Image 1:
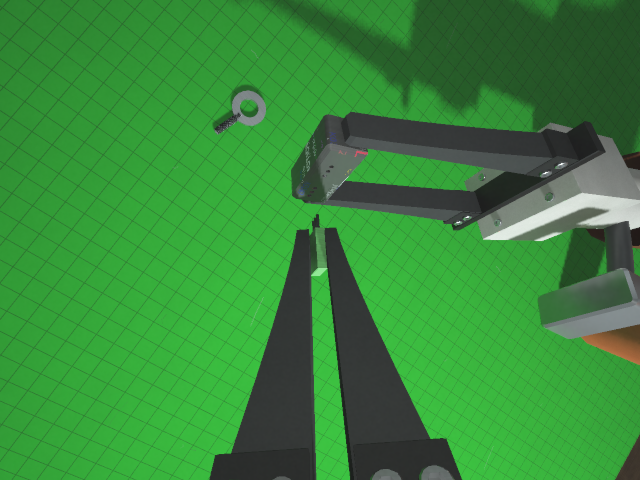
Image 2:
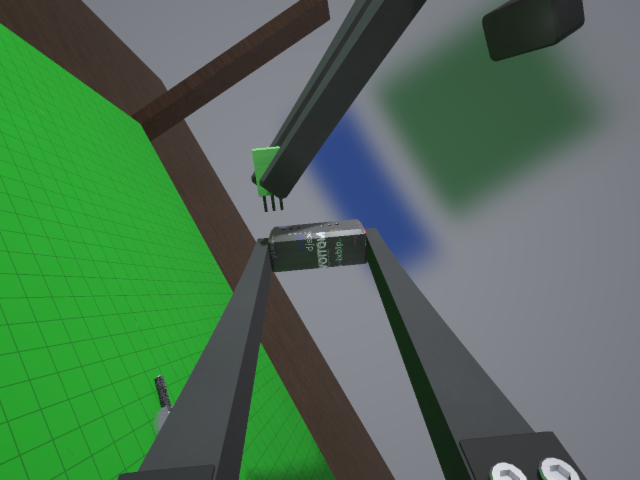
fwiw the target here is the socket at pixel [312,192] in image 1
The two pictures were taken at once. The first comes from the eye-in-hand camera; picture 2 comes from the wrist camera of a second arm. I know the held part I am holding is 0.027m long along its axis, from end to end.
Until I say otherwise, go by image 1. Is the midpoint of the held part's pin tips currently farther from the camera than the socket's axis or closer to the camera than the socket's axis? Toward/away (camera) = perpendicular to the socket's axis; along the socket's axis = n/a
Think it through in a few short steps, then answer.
Image 1: tip at (315, 217), socket at (312, 192)
Image 2: tip at (274, 210), socket at (290, 228)
Let g be the gap along the axis, d the offset away from image 1's camera, and s the offset to the right in image 1
s ≈ 0.8 mm
In image 1 it looks 12.2 mm out along the axis: 0.87 g + 0.5 d = 12.2
In image 2 it looks -6.3 mm across the axis (right is positive): -0.94 d + 0.34 s = -6.3
Solving: g = 10.0 mm, d = 7.0 mm
So: Farther
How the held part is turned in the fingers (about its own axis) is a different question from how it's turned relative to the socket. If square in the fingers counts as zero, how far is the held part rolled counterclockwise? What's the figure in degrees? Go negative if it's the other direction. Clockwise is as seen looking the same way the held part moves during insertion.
-18
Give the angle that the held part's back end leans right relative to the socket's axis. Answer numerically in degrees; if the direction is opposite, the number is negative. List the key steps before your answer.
Tip at (315, 217)
20 mm back along its center line: (318, 257)
If it were straight, that would be at (318, 257)
The difference has a component of 0.0 px right
At about 2.21 px/mm, that's 0.0 / 2.21 = 0.0 mm
Its back end leans asin(0.0 / 20) = 0° that way
So: 0
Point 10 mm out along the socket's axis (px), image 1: (313, 211)
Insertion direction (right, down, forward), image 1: [-0.06, -0.92, 0.38]
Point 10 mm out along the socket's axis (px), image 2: (288, 207)
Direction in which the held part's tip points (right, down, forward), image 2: [0.09, 0.94, 0.34]
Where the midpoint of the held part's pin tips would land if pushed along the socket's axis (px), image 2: (277, 232)
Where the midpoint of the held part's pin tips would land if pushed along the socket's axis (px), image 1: (314, 199)
